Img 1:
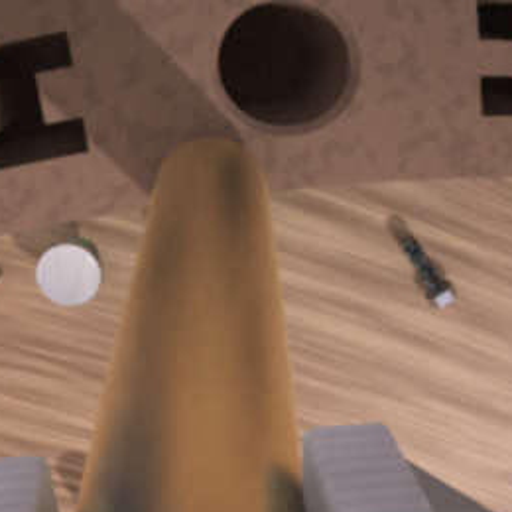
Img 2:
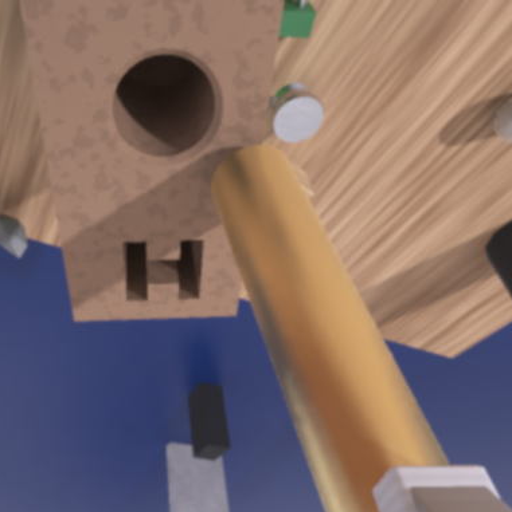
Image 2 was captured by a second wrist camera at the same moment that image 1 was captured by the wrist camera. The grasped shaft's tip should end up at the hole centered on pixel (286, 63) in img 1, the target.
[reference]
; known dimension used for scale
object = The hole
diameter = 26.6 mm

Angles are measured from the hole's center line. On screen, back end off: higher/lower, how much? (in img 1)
Lower, 8°
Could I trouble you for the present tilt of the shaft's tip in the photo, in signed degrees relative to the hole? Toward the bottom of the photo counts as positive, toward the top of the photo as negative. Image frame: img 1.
-8°
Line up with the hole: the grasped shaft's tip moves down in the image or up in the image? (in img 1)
Up
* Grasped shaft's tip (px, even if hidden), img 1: (211, 186)
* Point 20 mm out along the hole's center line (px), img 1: (308, 68)
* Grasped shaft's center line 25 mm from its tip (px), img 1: (208, 233)
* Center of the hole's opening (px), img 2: (164, 112)
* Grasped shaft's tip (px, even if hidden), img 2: (248, 175)
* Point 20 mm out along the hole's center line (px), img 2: (168, 149)
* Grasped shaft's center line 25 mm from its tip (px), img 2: (275, 237)
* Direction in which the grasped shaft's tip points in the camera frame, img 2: [-0.15, -0.79, 0.60]
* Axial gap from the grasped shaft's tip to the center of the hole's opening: 1.7 mm
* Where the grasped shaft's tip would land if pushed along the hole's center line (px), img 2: (247, 172)
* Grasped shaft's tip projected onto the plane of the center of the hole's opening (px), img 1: (210, 184)
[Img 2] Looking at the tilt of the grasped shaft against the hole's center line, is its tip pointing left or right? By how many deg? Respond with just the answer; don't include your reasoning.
5 degrees left
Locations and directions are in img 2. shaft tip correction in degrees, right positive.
5
